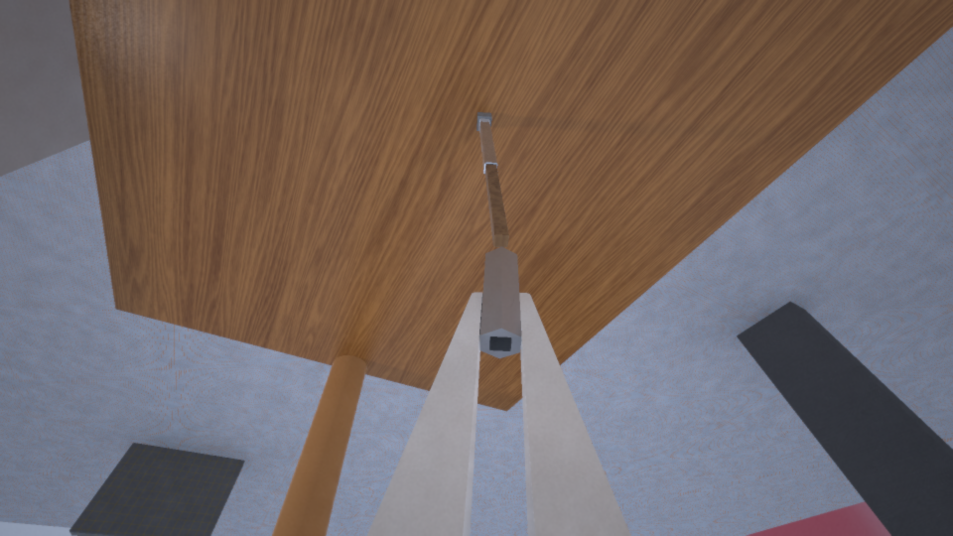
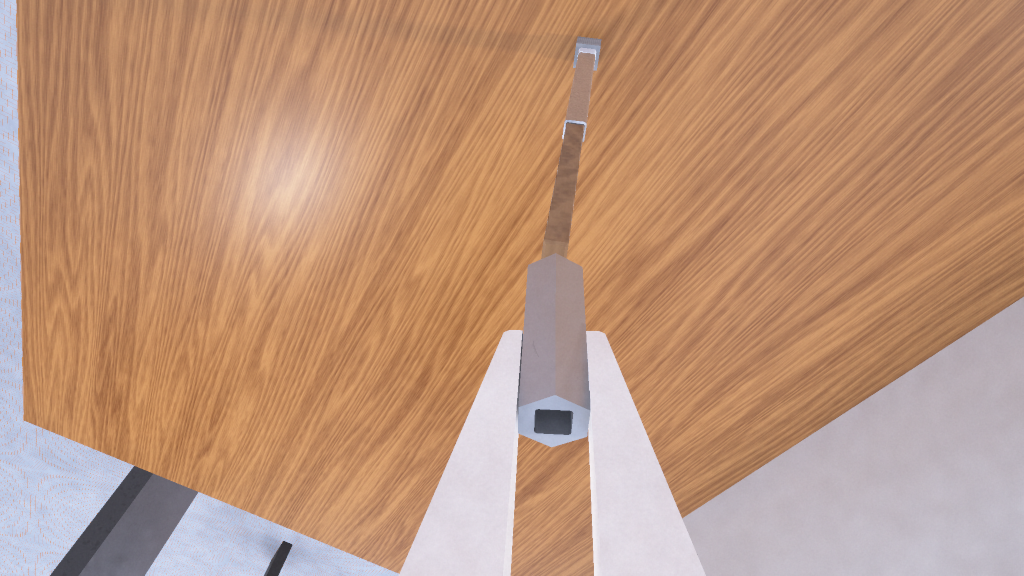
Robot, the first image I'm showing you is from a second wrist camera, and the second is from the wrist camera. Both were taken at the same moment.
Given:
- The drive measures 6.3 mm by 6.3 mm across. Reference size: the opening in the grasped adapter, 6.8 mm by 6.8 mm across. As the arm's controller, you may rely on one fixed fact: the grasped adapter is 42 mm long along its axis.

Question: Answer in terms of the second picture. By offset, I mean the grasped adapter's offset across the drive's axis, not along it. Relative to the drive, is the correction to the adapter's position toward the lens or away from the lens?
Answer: Away from the lens
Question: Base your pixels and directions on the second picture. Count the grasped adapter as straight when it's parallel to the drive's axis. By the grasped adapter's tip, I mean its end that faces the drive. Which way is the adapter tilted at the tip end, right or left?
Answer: Left
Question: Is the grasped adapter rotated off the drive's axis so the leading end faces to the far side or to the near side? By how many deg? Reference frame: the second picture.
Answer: 0°
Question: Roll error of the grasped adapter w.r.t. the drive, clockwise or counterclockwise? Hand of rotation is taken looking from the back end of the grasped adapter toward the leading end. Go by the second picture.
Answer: Counterclockwise
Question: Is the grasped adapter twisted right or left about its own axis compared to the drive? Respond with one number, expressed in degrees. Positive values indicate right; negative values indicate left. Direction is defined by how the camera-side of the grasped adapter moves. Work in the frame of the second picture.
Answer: -4
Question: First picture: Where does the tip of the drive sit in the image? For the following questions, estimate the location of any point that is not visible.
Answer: [501, 242]
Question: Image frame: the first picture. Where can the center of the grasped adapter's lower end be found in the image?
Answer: [501, 260]
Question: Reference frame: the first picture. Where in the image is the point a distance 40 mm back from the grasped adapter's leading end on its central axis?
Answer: [500, 337]
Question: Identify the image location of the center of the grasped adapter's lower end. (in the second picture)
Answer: [554, 277]
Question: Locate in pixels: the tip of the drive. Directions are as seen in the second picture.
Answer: [554, 253]
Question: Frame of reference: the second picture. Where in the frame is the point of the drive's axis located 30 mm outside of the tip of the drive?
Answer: [541, 332]
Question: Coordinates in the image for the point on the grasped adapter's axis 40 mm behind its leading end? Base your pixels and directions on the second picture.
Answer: [553, 411]
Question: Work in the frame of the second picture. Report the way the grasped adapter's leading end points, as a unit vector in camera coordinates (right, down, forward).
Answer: [0.06, -0.62, 0.78]
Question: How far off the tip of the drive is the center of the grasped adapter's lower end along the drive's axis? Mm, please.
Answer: 12 mm
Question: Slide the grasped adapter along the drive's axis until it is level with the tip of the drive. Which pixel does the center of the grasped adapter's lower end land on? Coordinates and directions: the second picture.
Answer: [558, 250]
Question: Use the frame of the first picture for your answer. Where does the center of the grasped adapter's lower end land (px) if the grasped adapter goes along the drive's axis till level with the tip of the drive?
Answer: [498, 244]
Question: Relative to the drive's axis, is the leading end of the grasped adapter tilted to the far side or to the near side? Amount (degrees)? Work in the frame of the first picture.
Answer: Far side, 2°
